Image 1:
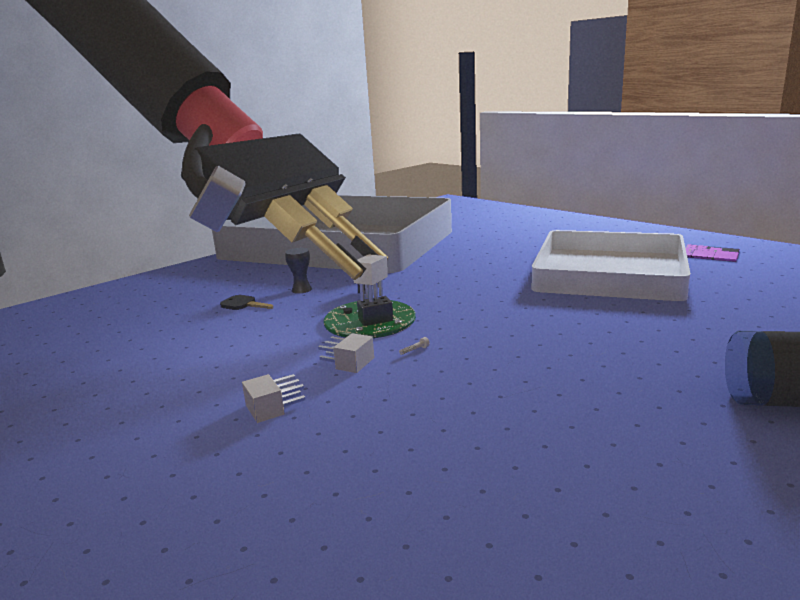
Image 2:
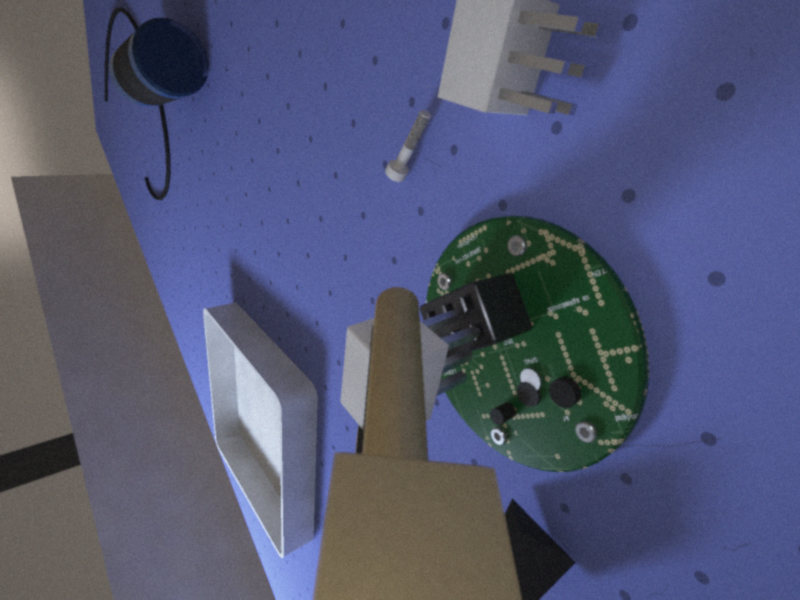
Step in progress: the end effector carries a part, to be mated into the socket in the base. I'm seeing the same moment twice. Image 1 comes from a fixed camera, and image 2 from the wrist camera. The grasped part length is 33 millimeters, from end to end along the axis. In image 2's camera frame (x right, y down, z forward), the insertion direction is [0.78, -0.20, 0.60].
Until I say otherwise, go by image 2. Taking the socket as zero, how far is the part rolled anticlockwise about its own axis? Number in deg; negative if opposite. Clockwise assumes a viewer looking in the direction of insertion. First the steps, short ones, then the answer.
Across its tip, its midline runs from x=447, y=335 to x=472, y=356
Matched to the socket, that would run from x=452, y=328 to x=466, y=363
So it's rolled about 43° anticlockwise
So: +43

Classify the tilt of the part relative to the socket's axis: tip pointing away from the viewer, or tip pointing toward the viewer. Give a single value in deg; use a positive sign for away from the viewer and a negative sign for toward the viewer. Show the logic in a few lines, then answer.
If it were straight, the part would be seen about 48° from end-on
It's seen about 50° from end-on
Its tail end leans 50 - 48 = 2° away from the viewer, so its tip points toward the viewer
So: -2

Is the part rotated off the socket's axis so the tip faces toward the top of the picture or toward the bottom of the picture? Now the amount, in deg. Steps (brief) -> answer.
Tip at x=459, y=346
30 mm back along its center line: x=371, y=383
If it were straight, that would be at x=372, y=378
The difference has a component of 5.0 px toward the bottom of the picture
At about 4.2 px/mm, that's 5.0 / 4.2 = 1.2 mm
Its tail end leans asin(1.2 / 30) = 2° that way, so its tip points toward the top of the picture
So: 2 degrees up

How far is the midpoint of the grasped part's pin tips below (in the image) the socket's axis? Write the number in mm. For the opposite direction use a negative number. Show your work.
Tip at x=459, y=346, socket at x=453, y=323
Gap along the axis ≈ 0.7 mm
Pushed straight in, it lands at x=461, y=345
Its miss has a component of 23.0 px toward the bottom of the picture
Scale that way ≈ 3.58 px/mm
Offset = 23.0 / 3.58 = 6.4 mm
So: +6.4
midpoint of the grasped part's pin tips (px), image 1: x=372, y=298
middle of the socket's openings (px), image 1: x=374, y=301
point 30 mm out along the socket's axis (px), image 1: x=371, y=265
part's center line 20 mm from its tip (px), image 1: x=370, y=274
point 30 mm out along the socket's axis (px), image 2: x=366, y=352
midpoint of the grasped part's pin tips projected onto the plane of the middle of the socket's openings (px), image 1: x=372, y=298
